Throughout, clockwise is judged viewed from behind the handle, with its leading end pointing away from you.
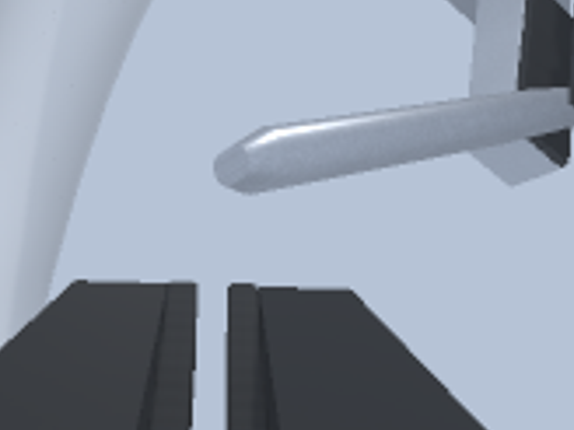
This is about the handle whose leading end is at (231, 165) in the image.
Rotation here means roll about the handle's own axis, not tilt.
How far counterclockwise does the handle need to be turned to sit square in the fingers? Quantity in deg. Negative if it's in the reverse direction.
6
